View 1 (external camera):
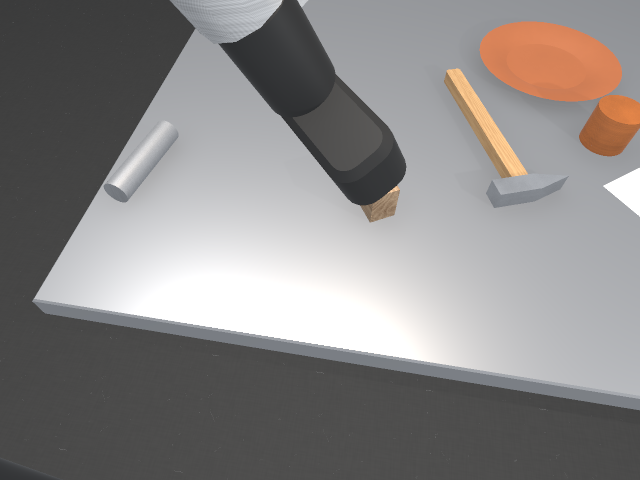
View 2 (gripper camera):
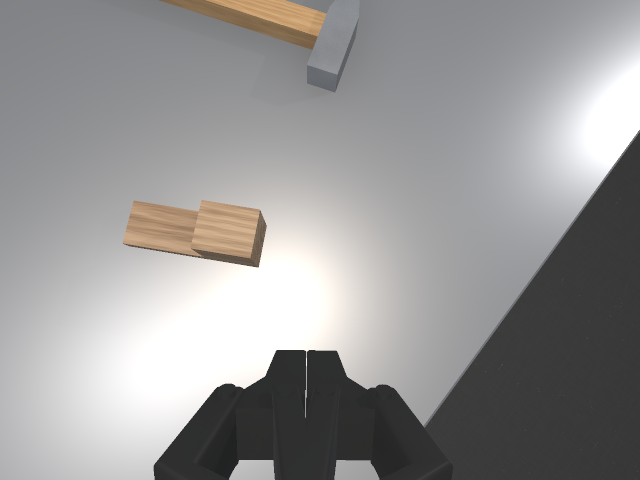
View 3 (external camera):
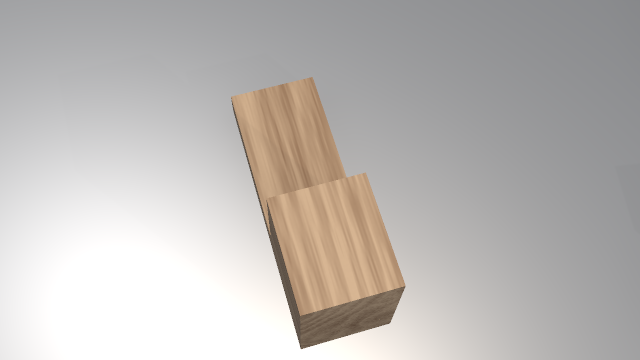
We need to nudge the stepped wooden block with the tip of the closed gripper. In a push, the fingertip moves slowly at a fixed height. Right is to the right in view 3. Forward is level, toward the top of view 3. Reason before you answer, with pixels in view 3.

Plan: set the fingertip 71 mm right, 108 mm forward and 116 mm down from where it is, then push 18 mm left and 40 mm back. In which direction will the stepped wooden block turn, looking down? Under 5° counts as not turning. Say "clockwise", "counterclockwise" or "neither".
Center of mass: [320, 232]
Path: [421, 157] to [370, 279]
Looking along the push, its line passes 20 mm left of the center of mass.
Pushing on the left turns it clockwise.
Answer: clockwise
